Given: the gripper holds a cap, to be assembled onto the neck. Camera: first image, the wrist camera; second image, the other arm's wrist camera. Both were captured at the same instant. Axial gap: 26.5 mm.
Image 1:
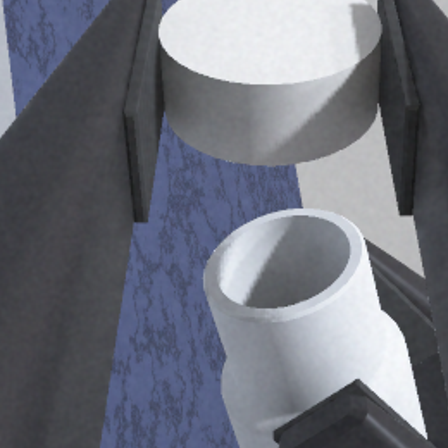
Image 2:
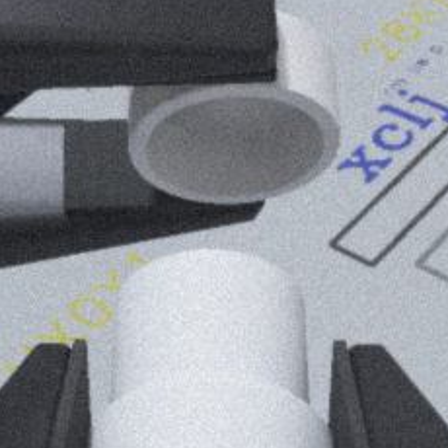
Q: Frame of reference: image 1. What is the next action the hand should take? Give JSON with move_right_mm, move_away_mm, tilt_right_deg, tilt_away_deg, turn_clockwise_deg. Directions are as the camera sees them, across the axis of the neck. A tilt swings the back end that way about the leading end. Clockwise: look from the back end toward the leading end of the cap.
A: {"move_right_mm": -4.8, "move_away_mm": -3.0, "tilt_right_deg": -12, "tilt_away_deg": 4, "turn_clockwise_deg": 0}
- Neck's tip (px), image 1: [283, 259]
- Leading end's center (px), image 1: [272, 102]
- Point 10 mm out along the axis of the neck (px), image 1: [269, 209]
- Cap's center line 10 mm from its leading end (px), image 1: [270, 45]
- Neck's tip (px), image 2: [210, 308]
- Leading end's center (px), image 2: [234, 149]
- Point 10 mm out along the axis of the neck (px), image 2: [210, 253]
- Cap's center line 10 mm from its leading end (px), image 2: [231, 93]
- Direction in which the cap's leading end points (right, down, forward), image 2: [0.04, 0.94, -0.35]
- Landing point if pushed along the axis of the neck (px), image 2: [236, 289]
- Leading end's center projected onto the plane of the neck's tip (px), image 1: [308, 239]
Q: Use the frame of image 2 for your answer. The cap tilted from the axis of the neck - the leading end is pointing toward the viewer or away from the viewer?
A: Away
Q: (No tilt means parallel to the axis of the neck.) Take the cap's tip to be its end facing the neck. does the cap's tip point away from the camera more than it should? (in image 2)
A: yes
